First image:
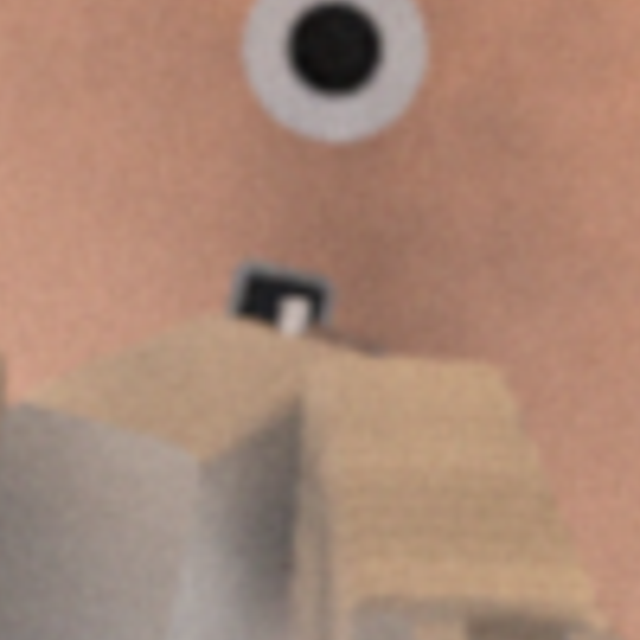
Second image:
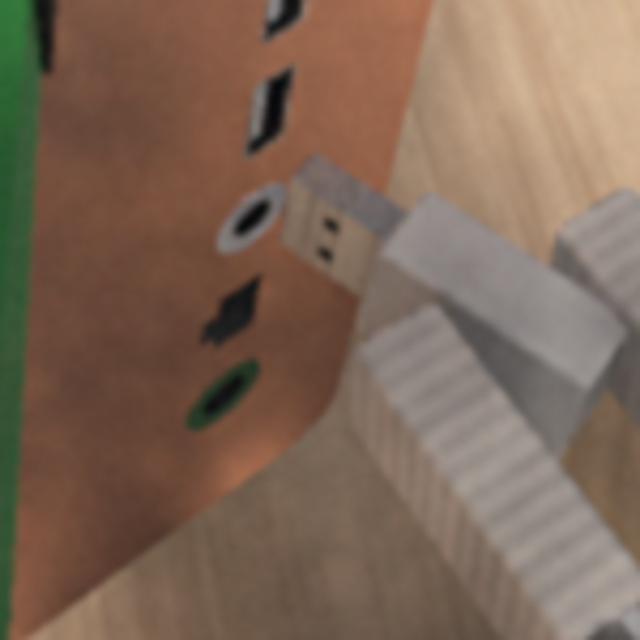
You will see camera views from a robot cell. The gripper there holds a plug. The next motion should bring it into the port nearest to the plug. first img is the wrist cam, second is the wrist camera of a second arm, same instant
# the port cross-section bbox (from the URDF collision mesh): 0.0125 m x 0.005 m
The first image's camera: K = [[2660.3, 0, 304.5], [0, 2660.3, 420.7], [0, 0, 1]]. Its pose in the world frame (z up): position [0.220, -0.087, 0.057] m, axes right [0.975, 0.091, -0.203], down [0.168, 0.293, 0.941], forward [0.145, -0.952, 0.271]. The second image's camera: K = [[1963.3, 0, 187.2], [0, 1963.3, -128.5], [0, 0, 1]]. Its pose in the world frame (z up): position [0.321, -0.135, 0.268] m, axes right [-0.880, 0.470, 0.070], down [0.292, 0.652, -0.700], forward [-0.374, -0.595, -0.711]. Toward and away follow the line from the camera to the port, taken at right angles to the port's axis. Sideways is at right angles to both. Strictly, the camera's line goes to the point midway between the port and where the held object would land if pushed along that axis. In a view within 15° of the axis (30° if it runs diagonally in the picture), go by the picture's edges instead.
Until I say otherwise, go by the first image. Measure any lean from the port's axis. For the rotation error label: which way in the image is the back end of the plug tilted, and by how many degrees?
Left, 14°
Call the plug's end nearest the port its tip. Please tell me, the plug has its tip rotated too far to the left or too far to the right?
Too far to the right.
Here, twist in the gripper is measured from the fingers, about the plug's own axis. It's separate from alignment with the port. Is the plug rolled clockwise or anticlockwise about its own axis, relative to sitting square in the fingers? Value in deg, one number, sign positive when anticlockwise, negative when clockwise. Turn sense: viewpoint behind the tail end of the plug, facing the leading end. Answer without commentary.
-9
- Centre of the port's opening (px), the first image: (265, 376)
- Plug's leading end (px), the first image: (330, 432)
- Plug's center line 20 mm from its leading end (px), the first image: (203, 509)
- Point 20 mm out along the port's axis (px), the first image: (224, 466)
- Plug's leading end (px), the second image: (296, 196)
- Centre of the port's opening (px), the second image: (269, 111)
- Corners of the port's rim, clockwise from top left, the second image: (257, 86), (293, 65), (280, 135), (246, 157)
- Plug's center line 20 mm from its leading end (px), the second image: (457, 302)
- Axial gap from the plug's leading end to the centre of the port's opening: 10.0 mm
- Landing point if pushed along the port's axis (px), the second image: (235, 134)
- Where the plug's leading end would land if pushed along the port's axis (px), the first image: (344, 389)
